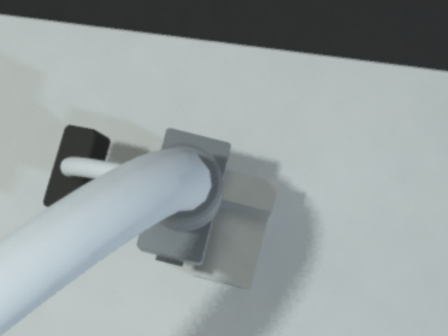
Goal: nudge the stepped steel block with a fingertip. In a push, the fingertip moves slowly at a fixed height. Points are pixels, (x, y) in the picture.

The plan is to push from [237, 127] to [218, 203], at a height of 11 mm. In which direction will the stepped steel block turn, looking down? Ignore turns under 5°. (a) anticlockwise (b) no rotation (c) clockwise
a
